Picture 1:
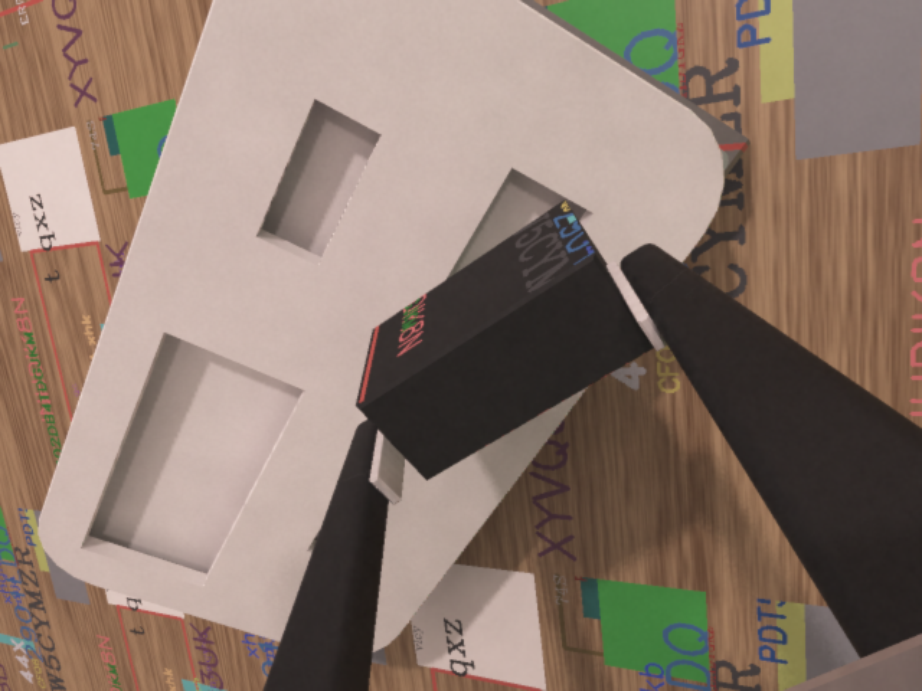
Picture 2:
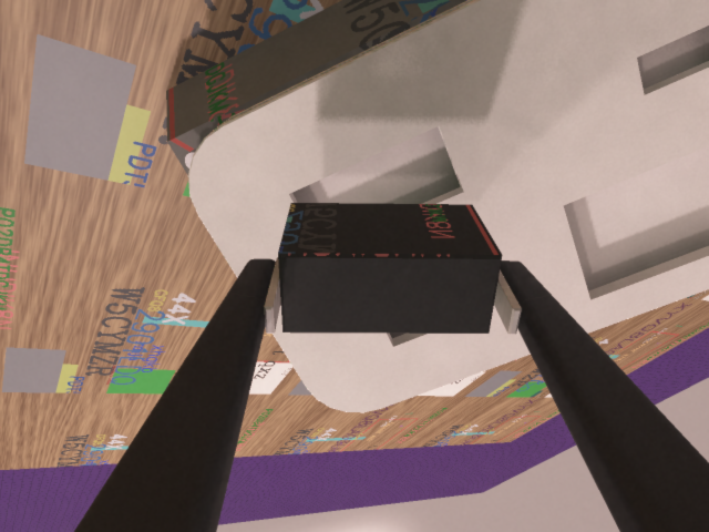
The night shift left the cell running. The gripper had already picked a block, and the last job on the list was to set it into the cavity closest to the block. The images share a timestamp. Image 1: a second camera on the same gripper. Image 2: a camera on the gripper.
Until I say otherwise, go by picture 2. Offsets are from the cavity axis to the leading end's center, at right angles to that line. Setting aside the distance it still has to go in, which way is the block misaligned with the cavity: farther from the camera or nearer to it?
Farther
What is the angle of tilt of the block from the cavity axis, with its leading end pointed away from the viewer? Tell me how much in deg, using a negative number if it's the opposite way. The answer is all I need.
-2
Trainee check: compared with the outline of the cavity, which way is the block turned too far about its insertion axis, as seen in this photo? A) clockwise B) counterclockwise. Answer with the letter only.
A
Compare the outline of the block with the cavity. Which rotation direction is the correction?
Counterclockwise
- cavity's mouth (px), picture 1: [498, 278]
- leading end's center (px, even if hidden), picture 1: [492, 303]
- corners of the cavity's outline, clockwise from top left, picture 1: [511, 167], [593, 213], [486, 373], [411, 338]
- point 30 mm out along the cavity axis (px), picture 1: [512, 349]
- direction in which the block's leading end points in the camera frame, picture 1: [-0.02, -0.47, 0.88]
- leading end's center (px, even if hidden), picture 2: [380, 237]
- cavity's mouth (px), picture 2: [376, 193]
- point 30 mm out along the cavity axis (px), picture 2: [384, 235]
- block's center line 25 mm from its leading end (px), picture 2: [387, 291]
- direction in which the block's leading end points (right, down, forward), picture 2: [-0.02, -0.47, 0.88]
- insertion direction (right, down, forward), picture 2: [-0.02, -0.44, 0.90]
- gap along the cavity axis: 20 mm
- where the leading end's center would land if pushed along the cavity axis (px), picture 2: [375, 209]
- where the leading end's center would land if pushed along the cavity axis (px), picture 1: [485, 261]
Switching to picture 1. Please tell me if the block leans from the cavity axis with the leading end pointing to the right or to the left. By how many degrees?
right, 1°
